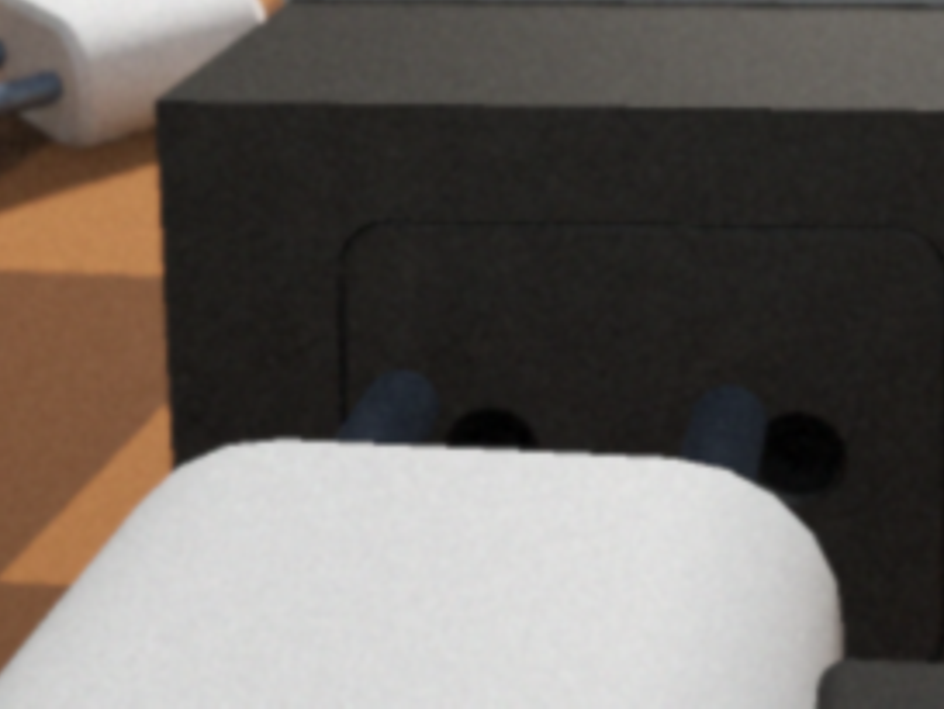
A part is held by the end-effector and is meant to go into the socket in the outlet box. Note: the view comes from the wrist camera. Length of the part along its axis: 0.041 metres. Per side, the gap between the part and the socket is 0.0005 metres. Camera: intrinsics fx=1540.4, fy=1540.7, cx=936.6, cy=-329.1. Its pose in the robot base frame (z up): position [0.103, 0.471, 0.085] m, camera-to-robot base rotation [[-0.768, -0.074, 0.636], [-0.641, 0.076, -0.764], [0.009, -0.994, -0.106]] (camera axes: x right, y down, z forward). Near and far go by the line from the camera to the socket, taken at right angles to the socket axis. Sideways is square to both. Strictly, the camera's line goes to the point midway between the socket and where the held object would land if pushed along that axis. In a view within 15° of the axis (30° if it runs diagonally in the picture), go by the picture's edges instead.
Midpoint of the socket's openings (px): (644, 457)
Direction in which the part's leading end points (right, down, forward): [0.01, -0.11, 0.99]
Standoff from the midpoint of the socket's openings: 5 mm
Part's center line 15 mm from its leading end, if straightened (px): (490, 587)

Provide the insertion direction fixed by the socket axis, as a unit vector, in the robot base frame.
[0.63, -0.77, 0.00]

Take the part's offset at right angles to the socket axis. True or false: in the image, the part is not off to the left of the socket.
False

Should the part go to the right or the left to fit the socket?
It should go to the right.

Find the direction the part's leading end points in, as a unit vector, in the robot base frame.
[0.63, -0.77, 0.00]

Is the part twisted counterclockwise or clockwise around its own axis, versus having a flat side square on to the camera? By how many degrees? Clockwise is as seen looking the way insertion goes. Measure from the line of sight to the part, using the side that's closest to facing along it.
21° counterclockwise

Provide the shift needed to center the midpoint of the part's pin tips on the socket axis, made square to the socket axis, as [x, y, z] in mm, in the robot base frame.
[-2.6, -2.2, -6.3]

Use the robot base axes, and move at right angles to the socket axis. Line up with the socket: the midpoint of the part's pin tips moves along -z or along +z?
-z

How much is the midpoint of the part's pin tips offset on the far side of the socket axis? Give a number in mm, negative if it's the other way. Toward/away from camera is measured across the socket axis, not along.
-5

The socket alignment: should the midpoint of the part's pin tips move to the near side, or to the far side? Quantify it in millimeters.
5 mm to the far side

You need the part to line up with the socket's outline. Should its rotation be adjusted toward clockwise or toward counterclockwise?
It should be adjusted toward counterclockwise.

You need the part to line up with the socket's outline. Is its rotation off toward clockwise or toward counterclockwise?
It's off toward clockwise.
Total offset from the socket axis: 7 mm
